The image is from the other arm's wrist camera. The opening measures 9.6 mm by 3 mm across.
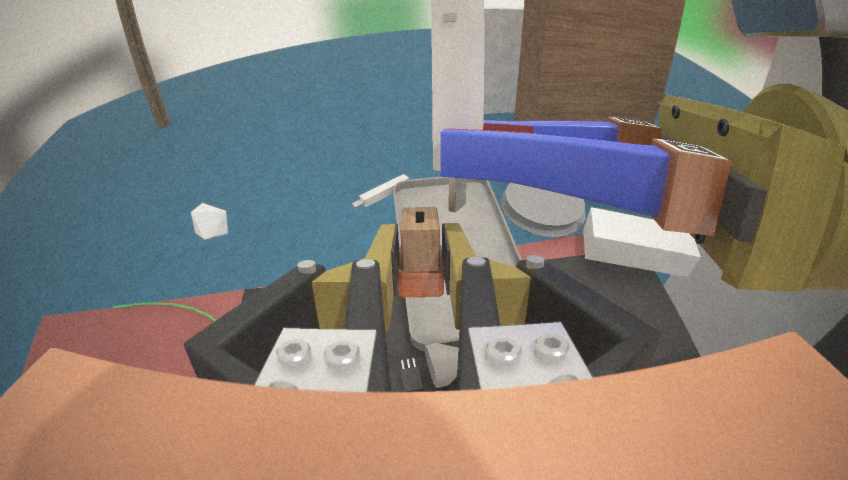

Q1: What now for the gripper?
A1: Turn the held piece 29° counterclockwise, as seen from its rear end. Move the held piece 12.3 mm left and 4.8 mm closer to the camera. Then push it straight in.
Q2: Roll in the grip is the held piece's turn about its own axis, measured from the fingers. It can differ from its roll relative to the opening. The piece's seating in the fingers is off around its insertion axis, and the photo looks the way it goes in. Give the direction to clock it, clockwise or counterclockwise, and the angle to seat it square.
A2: counterclockwise, 16°
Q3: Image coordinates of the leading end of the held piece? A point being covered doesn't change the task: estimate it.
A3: (457, 207)
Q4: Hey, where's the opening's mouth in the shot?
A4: (419, 216)
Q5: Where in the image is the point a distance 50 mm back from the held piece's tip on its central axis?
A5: (458, 53)
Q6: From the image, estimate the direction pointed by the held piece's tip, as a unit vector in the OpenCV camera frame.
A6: [0.01, 0.90, 0.44]
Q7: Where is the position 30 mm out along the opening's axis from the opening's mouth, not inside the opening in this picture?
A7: (418, 123)
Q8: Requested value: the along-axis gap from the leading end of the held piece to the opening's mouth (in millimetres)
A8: 1.4 mm
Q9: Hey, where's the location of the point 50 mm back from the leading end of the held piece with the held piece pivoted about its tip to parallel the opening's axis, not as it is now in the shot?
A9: (458, 53)
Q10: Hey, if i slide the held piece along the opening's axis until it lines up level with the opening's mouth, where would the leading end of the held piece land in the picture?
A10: (457, 211)
